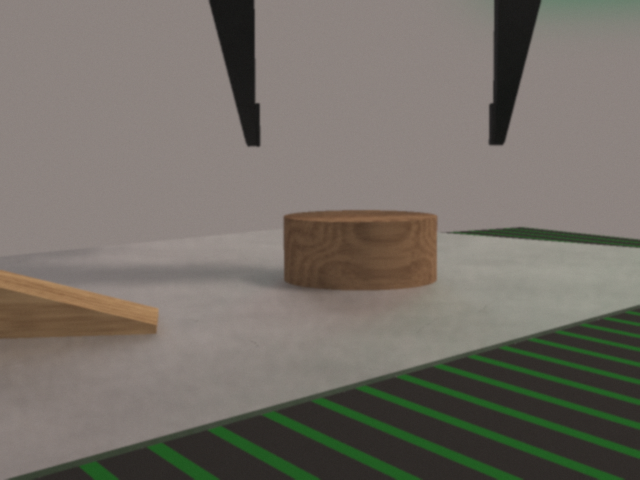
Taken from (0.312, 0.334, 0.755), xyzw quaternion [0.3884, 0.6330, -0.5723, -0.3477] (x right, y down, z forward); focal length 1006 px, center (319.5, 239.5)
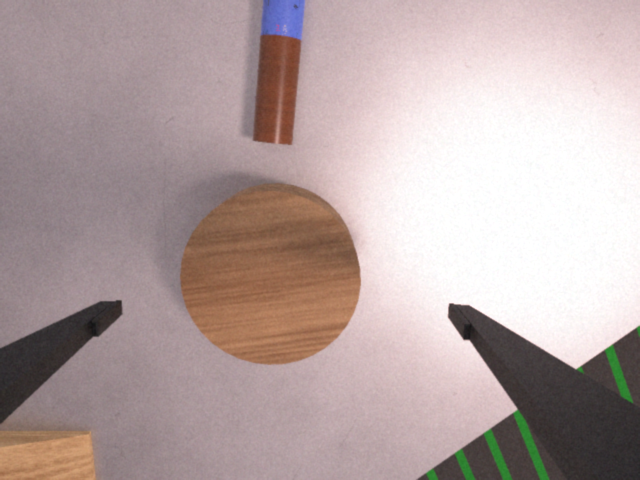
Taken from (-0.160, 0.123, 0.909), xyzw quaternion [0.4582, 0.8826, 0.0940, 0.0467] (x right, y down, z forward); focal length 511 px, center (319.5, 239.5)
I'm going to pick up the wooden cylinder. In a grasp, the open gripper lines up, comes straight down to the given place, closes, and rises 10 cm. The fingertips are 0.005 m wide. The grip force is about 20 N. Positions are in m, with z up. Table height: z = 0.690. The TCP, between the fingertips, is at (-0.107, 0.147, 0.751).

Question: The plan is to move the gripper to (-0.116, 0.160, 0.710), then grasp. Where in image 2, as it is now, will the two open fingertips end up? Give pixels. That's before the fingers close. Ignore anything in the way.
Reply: (199, 273) and (461, 275)

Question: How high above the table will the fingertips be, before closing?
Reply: 0.020 m

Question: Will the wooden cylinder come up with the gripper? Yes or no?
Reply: No
